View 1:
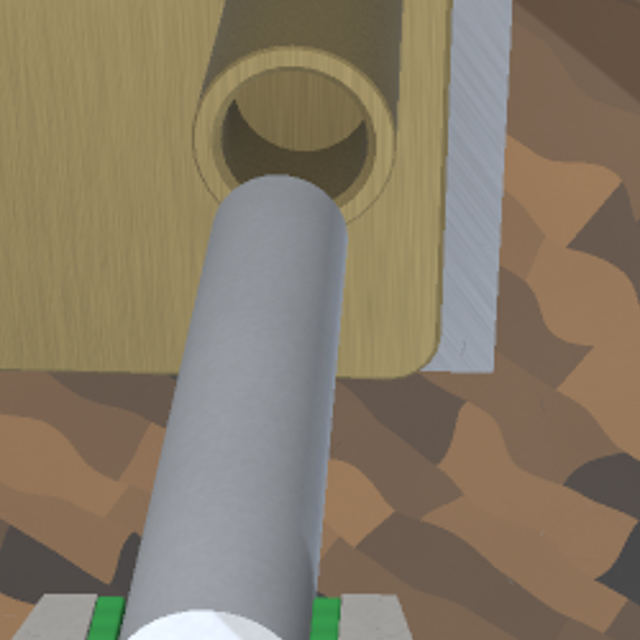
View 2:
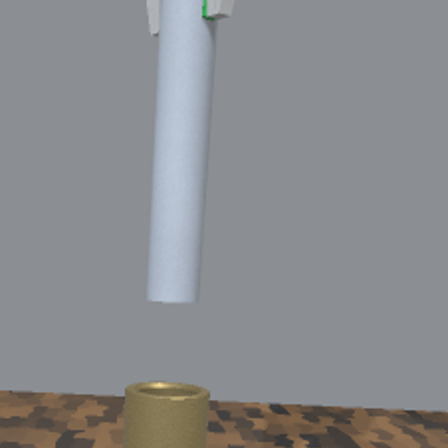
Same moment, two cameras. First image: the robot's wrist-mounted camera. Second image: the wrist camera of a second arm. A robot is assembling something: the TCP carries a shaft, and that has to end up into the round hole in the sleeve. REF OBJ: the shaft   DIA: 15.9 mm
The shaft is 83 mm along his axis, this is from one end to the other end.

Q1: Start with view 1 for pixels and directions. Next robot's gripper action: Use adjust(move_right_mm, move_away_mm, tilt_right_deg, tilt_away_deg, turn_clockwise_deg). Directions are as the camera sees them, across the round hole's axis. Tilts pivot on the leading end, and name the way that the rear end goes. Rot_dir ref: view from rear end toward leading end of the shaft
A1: adjust(0.0, 0.0, 0, 0, 0)
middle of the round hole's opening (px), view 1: (293, 145)
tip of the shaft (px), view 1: (279, 238)
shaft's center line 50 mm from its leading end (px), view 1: (243, 469)
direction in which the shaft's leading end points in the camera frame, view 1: [0.04, -0.54, 0.84]
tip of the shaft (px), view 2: (172, 300)
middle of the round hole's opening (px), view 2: (167, 389)
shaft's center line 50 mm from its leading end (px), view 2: (183, 117)
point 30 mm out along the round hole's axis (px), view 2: (173, 290)
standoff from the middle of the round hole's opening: 27 mm
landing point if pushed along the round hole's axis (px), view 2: (167, 389)
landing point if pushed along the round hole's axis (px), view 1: (293, 144)
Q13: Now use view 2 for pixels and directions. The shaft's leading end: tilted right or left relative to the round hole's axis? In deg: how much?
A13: 0 degrees
